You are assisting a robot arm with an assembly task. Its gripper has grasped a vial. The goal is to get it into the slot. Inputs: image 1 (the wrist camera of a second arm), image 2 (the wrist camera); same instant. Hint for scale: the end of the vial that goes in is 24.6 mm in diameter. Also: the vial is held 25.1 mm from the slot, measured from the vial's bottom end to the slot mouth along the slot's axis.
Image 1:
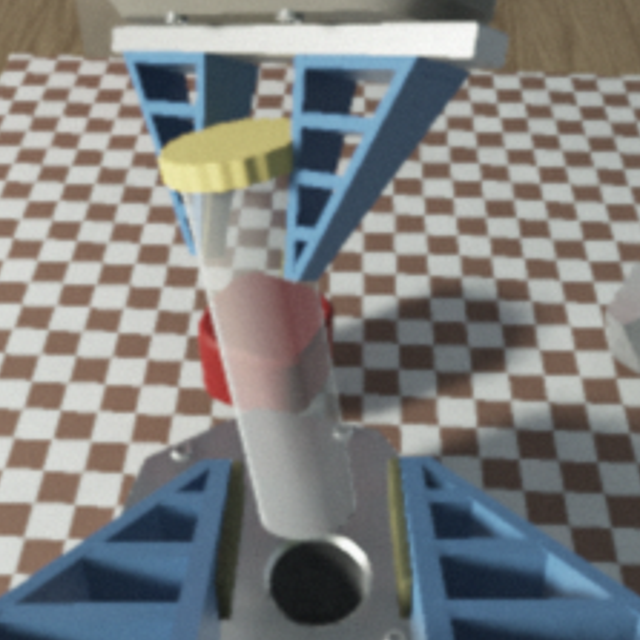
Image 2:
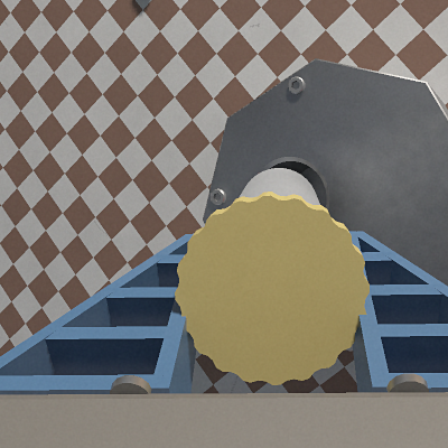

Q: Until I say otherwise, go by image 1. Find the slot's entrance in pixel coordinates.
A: (317, 578)

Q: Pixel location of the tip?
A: (309, 511)

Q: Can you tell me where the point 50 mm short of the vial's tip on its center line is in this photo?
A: (273, 341)

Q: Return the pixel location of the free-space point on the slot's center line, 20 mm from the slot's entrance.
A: (319, 538)

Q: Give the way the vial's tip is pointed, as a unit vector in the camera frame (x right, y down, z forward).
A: [0.17, 0.84, 0.51]

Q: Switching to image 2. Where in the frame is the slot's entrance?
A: (289, 198)

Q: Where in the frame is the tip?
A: (278, 206)

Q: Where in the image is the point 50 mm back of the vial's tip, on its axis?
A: (276, 236)

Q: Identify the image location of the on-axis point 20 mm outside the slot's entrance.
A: (268, 200)

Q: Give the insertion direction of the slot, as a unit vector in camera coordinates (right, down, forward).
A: [0.36, -0.03, 0.93]

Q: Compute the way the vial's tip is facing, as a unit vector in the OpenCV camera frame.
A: [0.03, -0.13, 0.99]

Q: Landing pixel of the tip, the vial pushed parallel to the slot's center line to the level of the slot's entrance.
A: (303, 203)

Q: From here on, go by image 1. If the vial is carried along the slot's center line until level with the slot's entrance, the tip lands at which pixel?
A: (307, 563)

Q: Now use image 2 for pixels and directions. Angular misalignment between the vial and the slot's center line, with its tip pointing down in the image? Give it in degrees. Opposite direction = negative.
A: -8

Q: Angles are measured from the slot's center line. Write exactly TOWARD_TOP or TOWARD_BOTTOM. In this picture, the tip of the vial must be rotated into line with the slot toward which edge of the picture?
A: TOWARD_BOTTOM

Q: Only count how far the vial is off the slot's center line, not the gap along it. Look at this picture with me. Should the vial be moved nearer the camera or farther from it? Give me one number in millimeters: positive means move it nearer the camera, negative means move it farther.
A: -5.2 mm

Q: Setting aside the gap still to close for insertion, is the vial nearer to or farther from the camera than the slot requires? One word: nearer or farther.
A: nearer

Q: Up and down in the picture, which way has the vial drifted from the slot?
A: Down

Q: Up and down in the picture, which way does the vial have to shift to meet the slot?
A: Up

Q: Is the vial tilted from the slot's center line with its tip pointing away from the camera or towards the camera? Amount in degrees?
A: away, 19 degrees
